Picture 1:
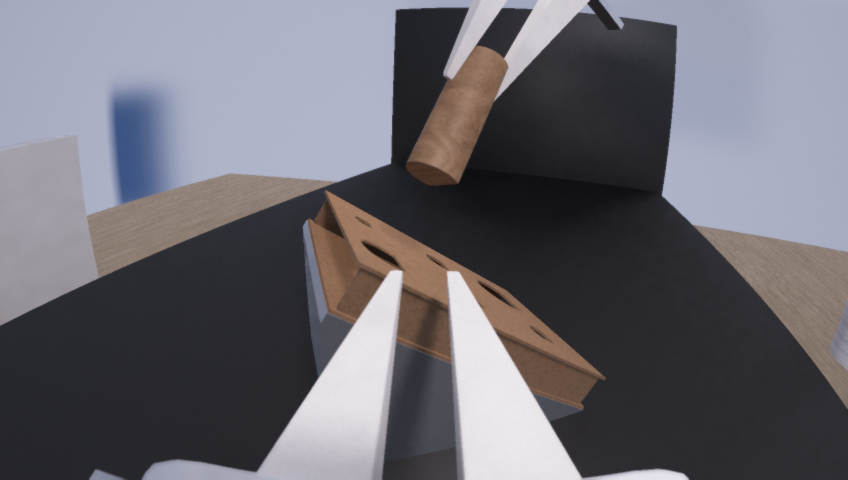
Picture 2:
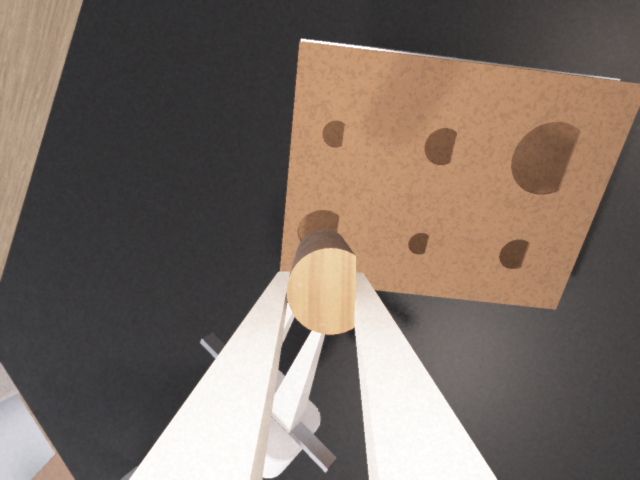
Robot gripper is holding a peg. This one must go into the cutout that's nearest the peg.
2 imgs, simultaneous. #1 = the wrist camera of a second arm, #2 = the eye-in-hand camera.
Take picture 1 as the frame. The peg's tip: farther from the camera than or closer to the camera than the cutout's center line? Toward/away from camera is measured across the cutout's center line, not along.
farther
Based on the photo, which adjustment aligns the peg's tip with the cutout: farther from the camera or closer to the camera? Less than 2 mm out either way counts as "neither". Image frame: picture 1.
closer
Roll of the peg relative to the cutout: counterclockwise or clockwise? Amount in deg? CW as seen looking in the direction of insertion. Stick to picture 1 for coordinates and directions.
counterclockwise, 6°
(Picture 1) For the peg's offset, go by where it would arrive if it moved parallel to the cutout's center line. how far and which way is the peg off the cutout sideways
2.0 mm left
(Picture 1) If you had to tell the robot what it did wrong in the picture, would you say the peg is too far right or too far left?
I'd say it's too far left.
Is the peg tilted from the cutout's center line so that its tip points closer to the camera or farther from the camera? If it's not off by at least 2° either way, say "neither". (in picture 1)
closer
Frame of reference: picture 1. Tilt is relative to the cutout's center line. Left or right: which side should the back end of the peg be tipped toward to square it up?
Right
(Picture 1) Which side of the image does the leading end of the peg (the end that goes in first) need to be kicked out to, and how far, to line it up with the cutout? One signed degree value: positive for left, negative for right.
7°
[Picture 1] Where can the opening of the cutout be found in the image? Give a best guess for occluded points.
(387, 256)
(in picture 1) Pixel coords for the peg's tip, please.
(432, 176)
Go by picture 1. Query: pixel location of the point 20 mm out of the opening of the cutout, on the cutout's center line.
(409, 220)
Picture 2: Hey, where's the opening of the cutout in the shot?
(323, 233)
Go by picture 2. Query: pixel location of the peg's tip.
(324, 258)
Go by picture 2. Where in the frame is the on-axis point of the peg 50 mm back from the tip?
(327, 277)
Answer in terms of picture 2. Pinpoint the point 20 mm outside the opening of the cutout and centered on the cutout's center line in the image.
(322, 248)
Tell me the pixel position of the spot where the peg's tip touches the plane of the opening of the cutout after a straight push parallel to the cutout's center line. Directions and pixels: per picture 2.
(324, 223)
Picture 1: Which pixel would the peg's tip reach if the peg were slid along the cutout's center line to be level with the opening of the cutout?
(385, 251)
